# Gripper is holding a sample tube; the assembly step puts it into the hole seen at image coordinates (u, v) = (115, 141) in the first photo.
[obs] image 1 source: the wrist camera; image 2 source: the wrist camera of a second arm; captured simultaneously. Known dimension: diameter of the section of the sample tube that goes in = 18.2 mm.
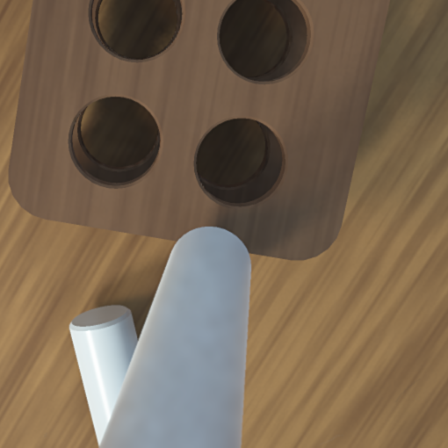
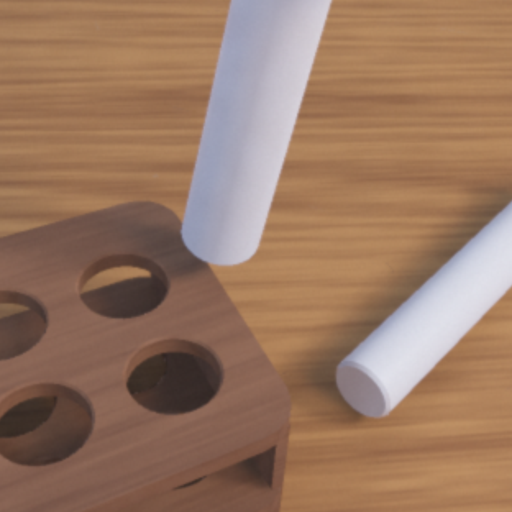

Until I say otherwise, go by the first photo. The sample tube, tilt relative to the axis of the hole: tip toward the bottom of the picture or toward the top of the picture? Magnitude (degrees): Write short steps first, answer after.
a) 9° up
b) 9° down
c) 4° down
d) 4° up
Tip at (210,264)
50 mm back along its center line: (190,358)
If it were straight, that would be at (234,341)
The difference has a component of 18.7 px toward the bottom of the picture
At about 5.78 px/mm, that's 18.7 / 5.78 = 3.2 mm
Its rear end leans asin(3.2 / 50) = 4° that way, so its tip points toward the top of the picture
Answer: d

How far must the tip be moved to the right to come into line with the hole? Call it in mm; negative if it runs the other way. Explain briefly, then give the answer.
Tip at (210,264), hole at (115,141)
Gap along the axis ≈ 9.6 mm
Pushed straight in, it lands at (206,254)
Its miss has a component of 91.8 px to the right
Scale that way ≈ 4.32 px/mm
Offset = 91.8 / 4.32 = 21.2 mm
Answer: -21.2

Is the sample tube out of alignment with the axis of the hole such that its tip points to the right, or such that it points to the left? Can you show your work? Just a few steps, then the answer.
Tip at (210,264)
50 mm back along its center line: (190,358)
If it were straight, that would be at (234,341)
The difference has a component of 43.3 px to the left
At about 6.06 px/mm, that's 43.3 / 6.06 = 7.1 mm
Its rear end leans asin(7.1 / 50) = 8° that way, so its tip points to the right
Answer: right

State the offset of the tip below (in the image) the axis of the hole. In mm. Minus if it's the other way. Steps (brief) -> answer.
Tip at (210,264), hole at (115,141)
Gap along the axis ≈ 9.6 mm
Pushed straight in, it lands at (206,254)
Its miss has a component of 112.4 px toward the bottom of the picture
Scale that way ≈ 4.25 px/mm
Offset = 112.4 / 4.25 = 26.4 mm
Answer: 26.4
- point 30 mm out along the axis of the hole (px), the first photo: (110,158)
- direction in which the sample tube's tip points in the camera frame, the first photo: [0.14, -0.23, 0.96]
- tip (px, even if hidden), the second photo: (219,237)
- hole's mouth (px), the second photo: (173,373)
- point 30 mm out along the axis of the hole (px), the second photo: (174,278)
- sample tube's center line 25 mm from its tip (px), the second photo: (238,163)
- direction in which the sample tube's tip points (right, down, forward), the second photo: [-0.24, 0.67, 0.70]
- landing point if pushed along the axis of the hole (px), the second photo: (218,266)

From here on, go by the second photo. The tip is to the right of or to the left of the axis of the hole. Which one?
right

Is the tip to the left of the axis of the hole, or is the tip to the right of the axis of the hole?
right
